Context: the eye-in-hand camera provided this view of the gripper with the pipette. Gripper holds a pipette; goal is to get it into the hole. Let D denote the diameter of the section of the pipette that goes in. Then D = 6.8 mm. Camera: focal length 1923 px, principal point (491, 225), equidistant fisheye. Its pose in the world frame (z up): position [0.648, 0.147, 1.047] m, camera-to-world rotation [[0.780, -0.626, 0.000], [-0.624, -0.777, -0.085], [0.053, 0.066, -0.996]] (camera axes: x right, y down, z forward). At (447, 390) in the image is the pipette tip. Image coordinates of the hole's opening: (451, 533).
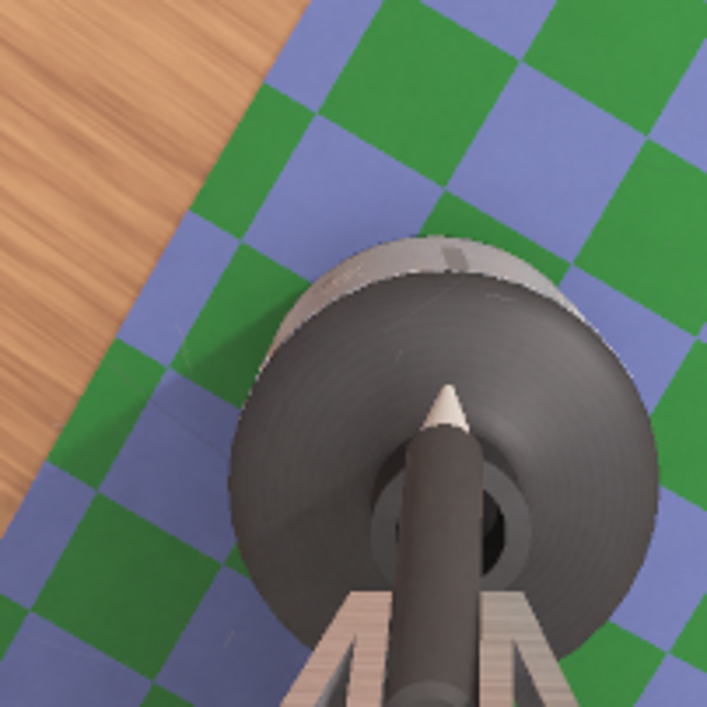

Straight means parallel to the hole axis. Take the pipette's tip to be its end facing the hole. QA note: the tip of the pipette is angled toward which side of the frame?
Right
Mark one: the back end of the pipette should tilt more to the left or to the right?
right
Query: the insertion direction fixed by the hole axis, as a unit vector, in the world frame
[0.00, 0.00, -1.00]
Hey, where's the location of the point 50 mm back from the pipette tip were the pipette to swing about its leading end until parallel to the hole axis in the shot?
(464, 475)
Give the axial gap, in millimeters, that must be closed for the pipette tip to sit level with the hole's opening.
Can't tell exactly when looking along the axis: probably 0 to 13 mm. A side view would help.
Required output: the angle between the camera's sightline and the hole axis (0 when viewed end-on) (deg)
13 degrees
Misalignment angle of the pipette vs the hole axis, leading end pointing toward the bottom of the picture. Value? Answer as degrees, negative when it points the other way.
-16
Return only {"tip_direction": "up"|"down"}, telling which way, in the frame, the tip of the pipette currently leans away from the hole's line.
{"tip_direction": "up"}
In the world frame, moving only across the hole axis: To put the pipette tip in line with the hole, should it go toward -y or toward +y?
-y
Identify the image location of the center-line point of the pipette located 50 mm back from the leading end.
(436, 615)
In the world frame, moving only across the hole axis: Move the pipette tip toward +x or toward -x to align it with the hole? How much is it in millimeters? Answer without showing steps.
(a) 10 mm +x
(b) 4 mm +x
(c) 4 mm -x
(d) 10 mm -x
d
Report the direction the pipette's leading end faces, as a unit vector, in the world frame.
[0.21, 0.18, -0.96]
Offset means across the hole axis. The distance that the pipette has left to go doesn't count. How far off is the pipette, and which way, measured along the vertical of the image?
17 mm toward the top
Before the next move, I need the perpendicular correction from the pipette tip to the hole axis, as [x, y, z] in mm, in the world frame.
[-10.5, -13.7, 0.0]
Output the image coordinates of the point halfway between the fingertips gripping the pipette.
(436, 613)
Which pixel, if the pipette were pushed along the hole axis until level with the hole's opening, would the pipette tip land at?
(447, 387)
